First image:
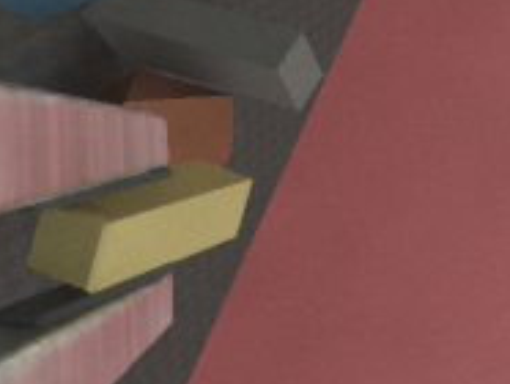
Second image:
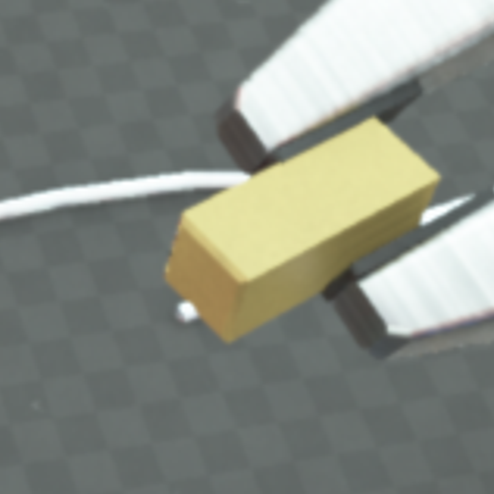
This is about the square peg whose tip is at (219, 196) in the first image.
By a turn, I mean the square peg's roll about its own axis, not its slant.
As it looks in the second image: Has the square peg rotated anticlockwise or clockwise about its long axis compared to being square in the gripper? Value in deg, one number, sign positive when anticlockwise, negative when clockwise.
19
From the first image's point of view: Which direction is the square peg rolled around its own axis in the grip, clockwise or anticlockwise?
Clockwise
